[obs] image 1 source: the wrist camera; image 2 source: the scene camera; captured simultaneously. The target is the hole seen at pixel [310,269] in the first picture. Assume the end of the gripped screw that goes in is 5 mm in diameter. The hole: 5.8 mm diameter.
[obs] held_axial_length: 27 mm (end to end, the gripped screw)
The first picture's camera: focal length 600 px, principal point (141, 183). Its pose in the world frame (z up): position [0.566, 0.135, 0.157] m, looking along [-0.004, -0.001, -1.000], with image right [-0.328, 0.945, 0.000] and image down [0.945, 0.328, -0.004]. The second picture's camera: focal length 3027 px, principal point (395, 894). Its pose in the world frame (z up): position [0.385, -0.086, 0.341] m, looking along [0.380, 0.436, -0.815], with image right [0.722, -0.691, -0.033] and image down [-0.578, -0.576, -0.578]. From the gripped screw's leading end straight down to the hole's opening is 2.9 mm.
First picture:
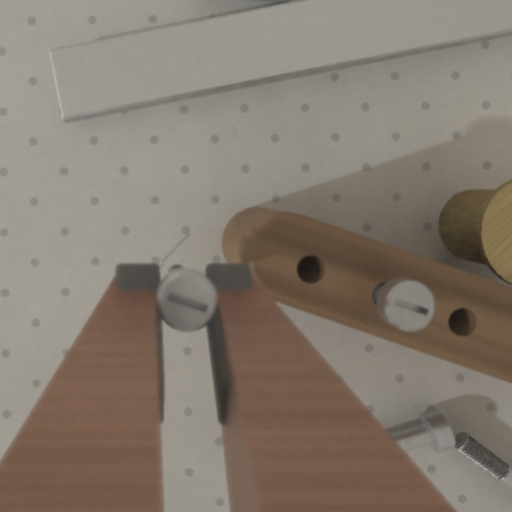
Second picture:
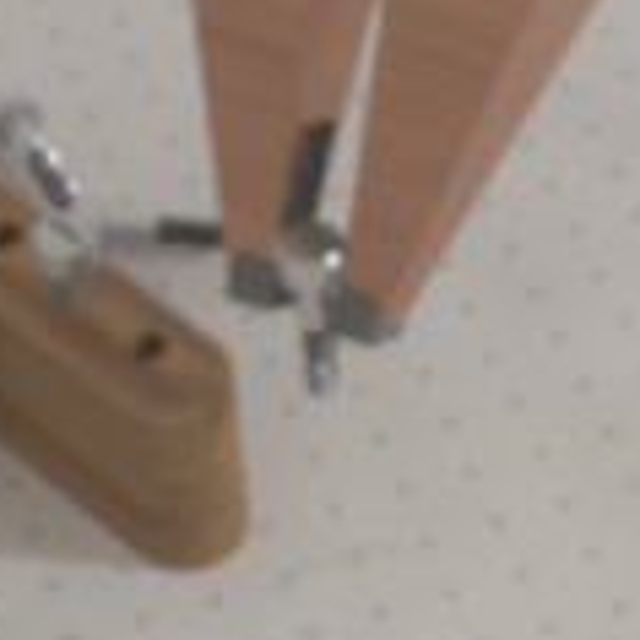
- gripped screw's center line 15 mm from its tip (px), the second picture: (314, 307)
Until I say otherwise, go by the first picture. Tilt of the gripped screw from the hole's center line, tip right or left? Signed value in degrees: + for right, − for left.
0
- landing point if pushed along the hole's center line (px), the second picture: (321, 400)
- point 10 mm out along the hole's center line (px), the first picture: (325, 276)
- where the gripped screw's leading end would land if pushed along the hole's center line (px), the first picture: (176, 274)
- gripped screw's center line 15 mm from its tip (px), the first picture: (182, 289)
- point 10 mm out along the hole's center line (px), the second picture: (141, 294)
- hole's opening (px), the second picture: (148, 345)
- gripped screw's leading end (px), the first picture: (177, 276)
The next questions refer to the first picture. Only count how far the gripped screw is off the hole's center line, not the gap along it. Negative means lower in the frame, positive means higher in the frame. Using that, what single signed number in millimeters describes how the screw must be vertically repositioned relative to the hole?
+1.0 mm
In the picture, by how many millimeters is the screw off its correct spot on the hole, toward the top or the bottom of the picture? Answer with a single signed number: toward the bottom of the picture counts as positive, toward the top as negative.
+1.0 mm
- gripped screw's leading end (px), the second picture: (320, 385)
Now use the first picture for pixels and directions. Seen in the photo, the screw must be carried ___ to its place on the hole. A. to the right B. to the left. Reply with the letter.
A
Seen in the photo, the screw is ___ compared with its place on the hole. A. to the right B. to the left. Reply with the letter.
B
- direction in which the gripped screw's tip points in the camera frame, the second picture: [0.03, 0.58, 0.82]
